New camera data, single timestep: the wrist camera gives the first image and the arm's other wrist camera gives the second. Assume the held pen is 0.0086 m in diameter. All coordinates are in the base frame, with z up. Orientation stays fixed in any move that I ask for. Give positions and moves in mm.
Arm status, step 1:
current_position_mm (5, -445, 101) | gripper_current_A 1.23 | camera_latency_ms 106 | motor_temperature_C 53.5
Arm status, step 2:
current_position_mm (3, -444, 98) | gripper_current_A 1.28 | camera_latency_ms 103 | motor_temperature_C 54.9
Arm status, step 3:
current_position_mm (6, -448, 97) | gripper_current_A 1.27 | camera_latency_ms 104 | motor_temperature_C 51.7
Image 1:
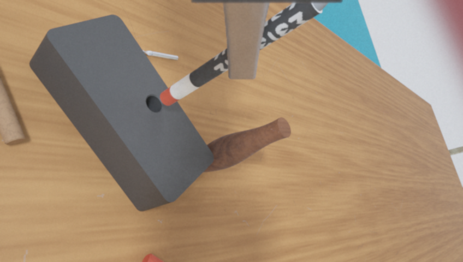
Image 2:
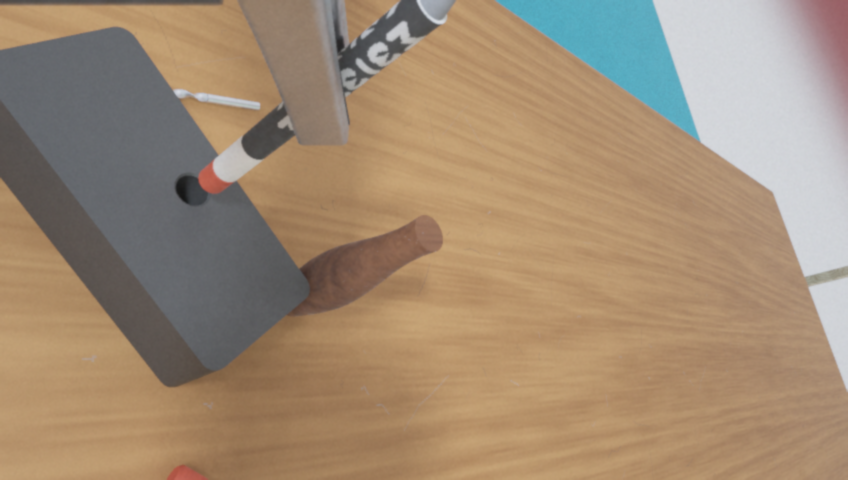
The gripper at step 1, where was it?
(5, -445, 101)

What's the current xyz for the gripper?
(6, -448, 97)

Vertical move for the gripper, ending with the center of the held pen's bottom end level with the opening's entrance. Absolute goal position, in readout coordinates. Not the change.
(6, -448, 88)
